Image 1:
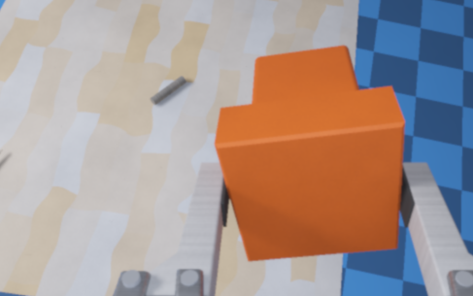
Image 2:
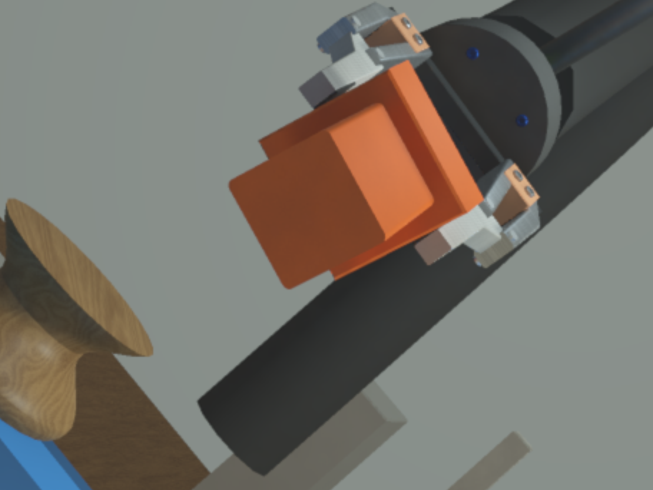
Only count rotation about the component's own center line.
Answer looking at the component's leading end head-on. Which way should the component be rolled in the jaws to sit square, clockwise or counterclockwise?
counterclockwise
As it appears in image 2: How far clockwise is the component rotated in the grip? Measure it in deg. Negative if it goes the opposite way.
8.3
